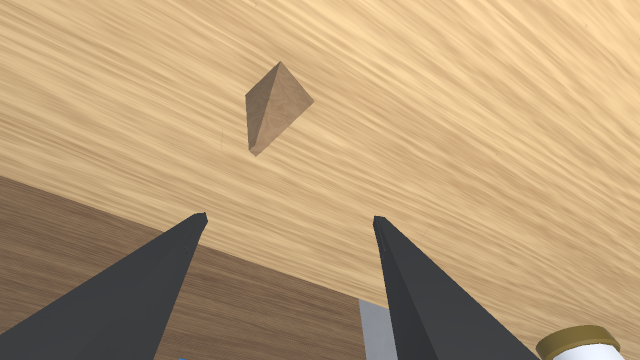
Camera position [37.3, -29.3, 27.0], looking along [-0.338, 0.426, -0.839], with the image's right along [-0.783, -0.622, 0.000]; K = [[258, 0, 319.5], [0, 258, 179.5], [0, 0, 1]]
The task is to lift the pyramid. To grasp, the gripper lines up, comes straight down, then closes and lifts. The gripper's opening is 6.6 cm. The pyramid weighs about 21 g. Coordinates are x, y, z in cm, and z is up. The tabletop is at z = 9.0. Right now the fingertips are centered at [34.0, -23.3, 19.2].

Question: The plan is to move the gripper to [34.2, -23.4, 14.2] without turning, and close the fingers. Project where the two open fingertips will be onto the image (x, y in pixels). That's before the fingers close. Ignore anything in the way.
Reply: [238, 152] and [356, 155]

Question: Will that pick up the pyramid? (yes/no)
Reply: no

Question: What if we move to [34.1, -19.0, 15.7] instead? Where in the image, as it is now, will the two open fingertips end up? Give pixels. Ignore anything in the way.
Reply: [195, 218] and [309, 220]

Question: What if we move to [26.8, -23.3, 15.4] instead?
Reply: [338, 230] and [444, 232]

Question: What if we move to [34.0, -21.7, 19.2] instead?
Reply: [190, 239] and [346, 242]

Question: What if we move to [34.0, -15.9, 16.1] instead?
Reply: [173, 254] and [280, 256]

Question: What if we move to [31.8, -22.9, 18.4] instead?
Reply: [254, 232] and [397, 234]

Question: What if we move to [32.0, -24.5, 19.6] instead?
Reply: [265, 228] and [434, 231]

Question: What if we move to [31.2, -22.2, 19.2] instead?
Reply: [254, 260] and [401, 262]
